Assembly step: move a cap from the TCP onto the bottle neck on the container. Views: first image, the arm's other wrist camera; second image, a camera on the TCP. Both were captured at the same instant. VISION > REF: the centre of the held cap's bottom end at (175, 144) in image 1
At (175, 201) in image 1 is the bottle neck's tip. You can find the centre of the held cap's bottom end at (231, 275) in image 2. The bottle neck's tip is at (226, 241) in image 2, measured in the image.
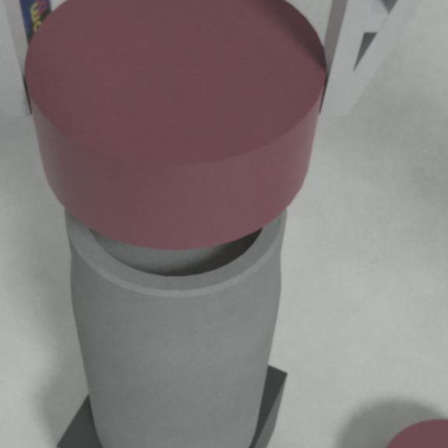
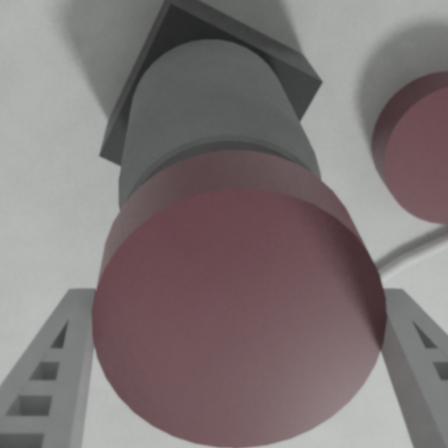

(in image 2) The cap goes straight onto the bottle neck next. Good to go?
Yes. It's lined up and straight, so slide it straight on.
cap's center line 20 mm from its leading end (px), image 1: (175, 56)
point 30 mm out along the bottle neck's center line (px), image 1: (175, 84)
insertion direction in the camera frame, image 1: [0.00, 0.63, 0.78]
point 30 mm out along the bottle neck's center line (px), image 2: (236, 311)
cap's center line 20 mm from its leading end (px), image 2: (238, 327)
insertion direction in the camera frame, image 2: [0.00, -0.44, 0.90]
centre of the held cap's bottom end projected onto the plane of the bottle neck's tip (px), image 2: (226, 241)
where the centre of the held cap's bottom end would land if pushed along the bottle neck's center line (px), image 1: (175, 201)
